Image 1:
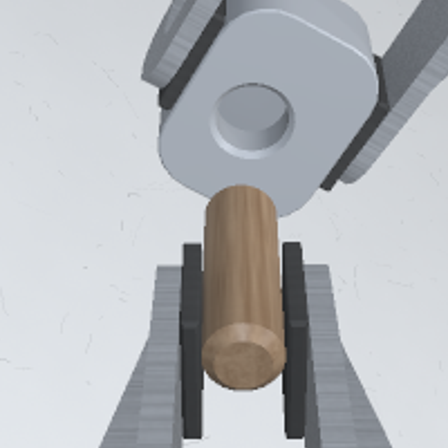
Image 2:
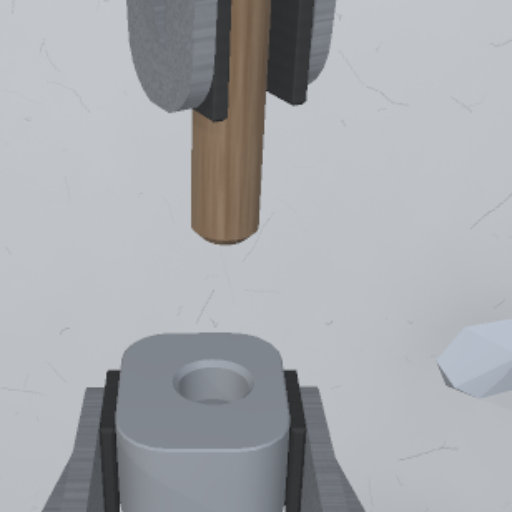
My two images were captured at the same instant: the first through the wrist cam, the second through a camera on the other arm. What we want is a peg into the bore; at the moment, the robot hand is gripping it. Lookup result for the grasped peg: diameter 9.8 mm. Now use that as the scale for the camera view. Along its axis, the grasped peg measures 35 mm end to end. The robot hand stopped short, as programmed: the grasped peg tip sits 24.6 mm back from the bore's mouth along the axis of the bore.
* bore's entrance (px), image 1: (252, 121)
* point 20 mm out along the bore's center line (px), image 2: (214, 266)
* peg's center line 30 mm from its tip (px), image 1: (243, 339)
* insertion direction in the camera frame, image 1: [0.00, -0.58, 0.82]
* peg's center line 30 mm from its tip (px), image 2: (231, 19)
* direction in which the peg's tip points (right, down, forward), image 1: [0.00, -0.55, 0.83]

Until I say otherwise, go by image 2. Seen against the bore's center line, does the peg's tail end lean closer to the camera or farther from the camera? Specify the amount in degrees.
closer, 2°
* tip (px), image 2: (224, 234)
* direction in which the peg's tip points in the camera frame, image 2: [-0.01, 0.80, 0.60]
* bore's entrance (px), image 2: (213, 381)
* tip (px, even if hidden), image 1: (240, 211)
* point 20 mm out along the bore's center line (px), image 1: (254, 190)

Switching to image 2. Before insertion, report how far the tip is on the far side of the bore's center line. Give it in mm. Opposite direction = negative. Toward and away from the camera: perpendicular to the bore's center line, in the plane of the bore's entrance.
1

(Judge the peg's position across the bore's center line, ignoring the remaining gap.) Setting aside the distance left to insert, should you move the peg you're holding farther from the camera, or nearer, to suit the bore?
Nearer
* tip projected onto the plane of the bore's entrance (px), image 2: (221, 376)

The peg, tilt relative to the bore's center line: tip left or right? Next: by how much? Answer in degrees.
left, 1°
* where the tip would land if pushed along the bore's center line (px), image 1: (239, 124)
